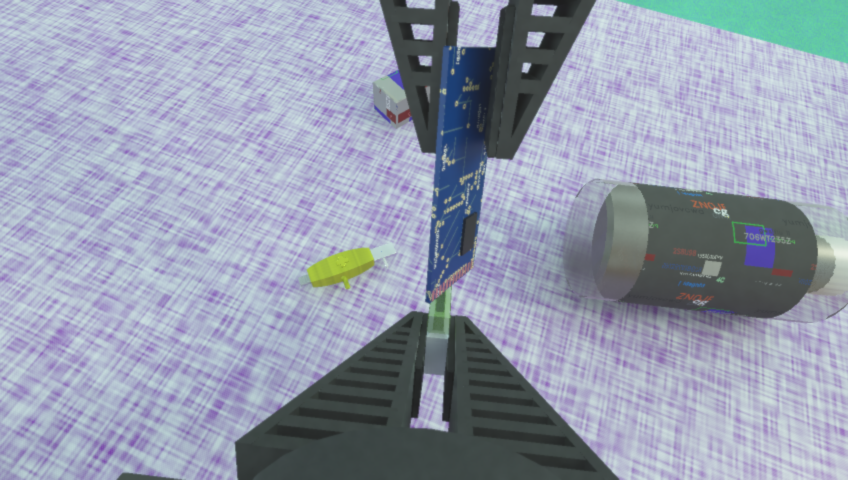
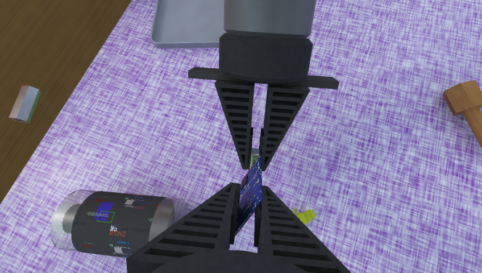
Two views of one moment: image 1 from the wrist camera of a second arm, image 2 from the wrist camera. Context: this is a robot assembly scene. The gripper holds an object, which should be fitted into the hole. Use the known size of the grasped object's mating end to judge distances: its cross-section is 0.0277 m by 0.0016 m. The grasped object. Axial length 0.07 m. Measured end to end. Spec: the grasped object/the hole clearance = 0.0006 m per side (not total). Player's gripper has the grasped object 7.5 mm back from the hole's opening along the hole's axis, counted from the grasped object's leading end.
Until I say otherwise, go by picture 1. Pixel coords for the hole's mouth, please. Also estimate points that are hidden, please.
(441, 287)

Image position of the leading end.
(450, 284)

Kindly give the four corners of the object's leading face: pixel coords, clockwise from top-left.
(424, 302), (469, 266), (473, 268), (429, 304)

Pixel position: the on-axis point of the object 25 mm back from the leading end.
(458, 212)

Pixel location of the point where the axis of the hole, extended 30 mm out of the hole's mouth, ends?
(449, 207)

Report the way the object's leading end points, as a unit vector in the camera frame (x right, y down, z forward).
[-0.06, 0.89, 0.45]

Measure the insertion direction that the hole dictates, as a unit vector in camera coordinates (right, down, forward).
[-0.06, 0.89, 0.45]

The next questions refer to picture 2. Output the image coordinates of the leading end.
(250, 168)

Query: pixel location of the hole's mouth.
(253, 175)

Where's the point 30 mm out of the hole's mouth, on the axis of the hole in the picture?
(252, 192)

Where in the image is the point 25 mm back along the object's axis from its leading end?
(249, 182)

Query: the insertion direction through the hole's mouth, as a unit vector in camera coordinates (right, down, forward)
[0.07, -0.26, 0.96]

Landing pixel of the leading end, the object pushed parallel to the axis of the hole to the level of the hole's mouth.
(251, 165)

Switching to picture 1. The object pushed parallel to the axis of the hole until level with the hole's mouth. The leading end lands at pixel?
(448, 303)

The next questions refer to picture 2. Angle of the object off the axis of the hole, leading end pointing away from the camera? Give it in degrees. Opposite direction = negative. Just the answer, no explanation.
0

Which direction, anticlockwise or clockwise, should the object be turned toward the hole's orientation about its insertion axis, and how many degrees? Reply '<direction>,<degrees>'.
anticlockwise,29

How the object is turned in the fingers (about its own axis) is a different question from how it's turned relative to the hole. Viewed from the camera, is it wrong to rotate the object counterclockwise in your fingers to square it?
No

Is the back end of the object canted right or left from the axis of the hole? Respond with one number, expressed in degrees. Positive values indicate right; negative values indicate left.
0

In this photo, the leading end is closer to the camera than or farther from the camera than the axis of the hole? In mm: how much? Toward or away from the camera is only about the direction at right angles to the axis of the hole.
9.2 mm closer
